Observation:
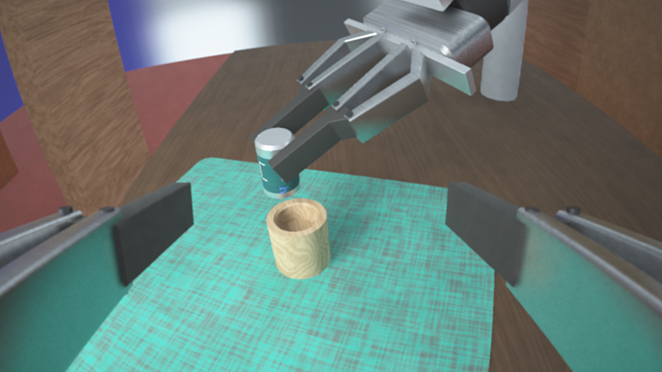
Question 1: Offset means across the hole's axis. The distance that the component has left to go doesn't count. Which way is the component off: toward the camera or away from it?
Away from the camera, 18 mm.
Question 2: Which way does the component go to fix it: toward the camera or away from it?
Toward the camera, 18 mm.
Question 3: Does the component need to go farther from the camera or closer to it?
Closer to the camera, by 18 mm.
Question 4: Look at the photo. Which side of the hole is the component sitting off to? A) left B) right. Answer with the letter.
A
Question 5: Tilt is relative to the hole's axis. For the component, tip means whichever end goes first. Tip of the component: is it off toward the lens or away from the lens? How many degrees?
Away from the lens, 4.9°
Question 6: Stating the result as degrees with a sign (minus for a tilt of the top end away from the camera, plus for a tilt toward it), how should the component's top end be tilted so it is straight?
-4.9°
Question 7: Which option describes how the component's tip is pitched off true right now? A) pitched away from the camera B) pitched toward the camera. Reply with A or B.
A
